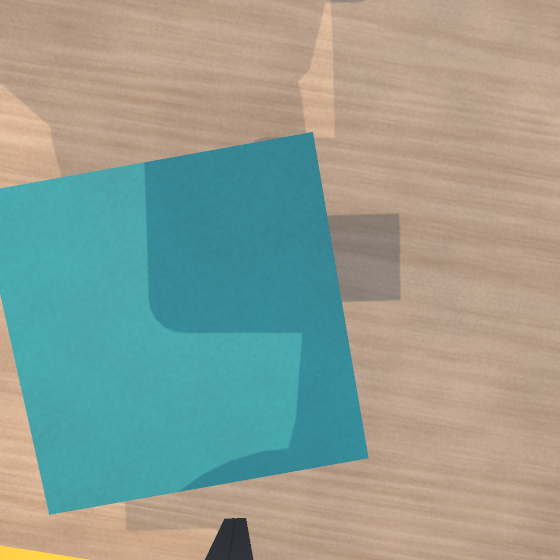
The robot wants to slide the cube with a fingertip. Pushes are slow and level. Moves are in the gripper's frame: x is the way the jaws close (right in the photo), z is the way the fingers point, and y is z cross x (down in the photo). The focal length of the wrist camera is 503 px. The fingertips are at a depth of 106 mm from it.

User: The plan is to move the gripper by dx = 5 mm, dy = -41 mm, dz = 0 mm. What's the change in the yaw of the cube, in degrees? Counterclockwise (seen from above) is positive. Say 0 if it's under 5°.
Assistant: 13

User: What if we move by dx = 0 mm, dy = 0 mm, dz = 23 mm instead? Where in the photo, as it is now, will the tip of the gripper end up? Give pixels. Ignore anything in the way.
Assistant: [243, 482]

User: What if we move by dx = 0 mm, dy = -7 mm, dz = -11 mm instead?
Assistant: [230, 535]

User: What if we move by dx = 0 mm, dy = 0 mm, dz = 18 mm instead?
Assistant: [242, 491]

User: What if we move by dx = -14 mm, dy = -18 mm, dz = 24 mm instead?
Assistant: [184, 415]

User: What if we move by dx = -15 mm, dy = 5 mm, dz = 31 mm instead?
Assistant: [189, 489]
